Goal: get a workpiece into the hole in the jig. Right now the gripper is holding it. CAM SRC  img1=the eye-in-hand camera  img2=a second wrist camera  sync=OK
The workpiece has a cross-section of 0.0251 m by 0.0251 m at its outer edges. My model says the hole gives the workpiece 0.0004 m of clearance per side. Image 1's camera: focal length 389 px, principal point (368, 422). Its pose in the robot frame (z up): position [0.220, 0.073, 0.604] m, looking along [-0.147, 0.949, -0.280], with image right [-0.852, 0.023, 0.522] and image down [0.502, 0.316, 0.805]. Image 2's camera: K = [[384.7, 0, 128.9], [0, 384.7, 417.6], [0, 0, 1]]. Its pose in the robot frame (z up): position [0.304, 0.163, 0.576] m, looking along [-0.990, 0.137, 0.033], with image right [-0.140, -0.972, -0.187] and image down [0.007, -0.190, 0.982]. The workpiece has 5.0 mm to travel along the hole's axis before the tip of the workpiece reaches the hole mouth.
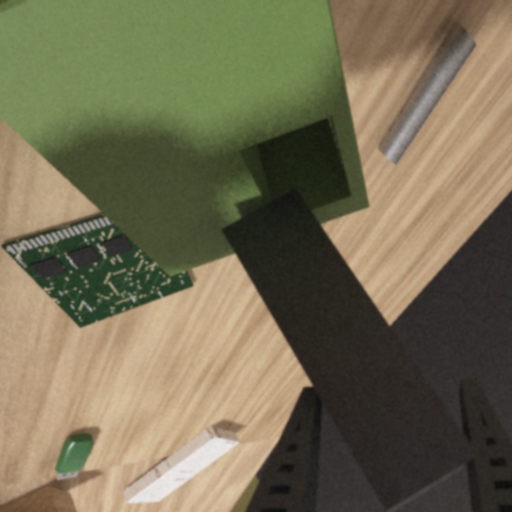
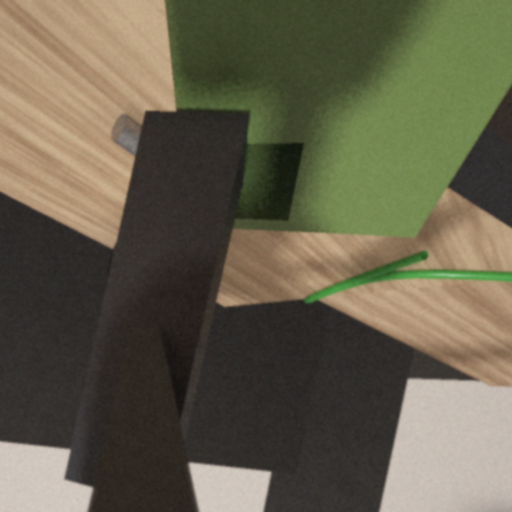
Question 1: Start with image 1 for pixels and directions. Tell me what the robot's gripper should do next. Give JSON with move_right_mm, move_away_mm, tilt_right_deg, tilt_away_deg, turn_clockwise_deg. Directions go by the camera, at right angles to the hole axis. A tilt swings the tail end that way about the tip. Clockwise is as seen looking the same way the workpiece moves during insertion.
{"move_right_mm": 13.1, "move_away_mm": -15.7, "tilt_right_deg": -16, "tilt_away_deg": 1, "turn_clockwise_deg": -3}
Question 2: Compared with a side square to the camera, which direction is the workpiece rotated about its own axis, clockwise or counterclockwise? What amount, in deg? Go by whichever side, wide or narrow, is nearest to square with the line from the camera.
Clockwise, 5°
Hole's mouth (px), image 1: (300, 175)
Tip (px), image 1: (272, 238)
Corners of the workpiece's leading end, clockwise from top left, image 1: (220, 229), (295, 187), (314, 245), (253, 280)
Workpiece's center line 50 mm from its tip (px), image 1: (348, 359)
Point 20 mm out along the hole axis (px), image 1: (315, 230)
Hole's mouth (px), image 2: (249, 185)
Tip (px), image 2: (198, 149)
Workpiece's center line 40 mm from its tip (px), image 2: (166, 295)
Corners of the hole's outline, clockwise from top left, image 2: (204, 144), (304, 142), (288, 220), (207, 217)
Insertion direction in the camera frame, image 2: [0.26, -0.93, 0.25]
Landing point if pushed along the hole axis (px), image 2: (202, 135)
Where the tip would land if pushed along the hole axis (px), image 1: (269, 226)
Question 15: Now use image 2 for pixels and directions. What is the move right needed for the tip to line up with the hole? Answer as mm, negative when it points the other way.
16.5
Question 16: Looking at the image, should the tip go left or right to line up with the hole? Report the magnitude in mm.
Right, 16.5 mm
